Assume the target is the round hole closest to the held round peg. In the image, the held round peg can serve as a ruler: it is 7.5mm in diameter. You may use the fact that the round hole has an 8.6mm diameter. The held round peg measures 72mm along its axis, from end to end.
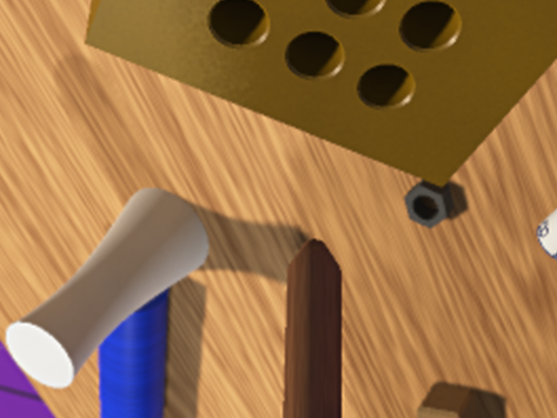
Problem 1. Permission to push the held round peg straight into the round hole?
Yes. It's lined up and straight, so push it straight in.
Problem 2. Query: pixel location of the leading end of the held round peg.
(314, 246)
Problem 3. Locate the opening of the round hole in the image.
(315, 56)
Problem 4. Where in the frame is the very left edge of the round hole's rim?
(287, 56)
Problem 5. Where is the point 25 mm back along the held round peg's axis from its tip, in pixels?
(312, 400)
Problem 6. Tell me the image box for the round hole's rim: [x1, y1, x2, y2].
[287, 33, 342, 78]
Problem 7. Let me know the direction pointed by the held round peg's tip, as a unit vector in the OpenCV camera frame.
[0.01, -0.89, 0.46]
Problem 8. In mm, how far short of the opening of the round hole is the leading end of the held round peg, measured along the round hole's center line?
38.0 mm
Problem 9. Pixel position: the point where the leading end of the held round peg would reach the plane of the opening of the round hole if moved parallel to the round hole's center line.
(316, 55)
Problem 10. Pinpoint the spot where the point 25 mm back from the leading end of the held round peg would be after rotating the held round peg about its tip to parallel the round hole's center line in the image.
(312, 400)
